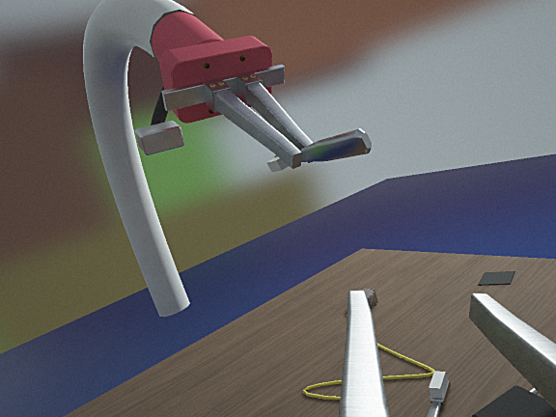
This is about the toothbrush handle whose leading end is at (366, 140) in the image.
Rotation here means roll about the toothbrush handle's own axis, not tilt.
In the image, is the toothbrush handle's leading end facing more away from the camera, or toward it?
toward
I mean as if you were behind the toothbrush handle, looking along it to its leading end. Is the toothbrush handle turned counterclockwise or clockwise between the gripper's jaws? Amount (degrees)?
clockwise, 12°
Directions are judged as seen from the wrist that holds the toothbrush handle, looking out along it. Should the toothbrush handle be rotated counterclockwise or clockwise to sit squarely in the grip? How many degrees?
counterclockwise, 12°
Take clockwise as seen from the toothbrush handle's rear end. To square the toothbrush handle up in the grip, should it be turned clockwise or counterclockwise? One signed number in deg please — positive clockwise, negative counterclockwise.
-12
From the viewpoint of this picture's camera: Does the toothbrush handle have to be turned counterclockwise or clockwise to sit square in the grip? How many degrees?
clockwise, 12°
